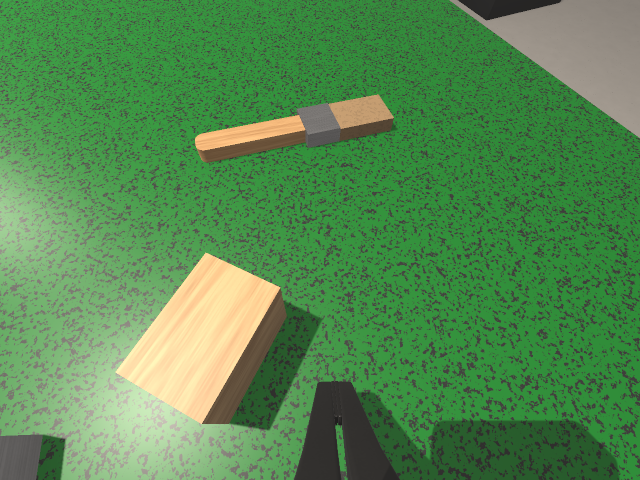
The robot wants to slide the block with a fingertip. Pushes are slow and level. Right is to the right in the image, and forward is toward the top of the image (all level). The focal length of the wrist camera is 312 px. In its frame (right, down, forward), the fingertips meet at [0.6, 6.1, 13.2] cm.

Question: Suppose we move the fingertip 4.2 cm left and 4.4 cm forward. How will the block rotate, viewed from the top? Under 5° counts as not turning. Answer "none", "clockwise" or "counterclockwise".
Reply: counterclockwise
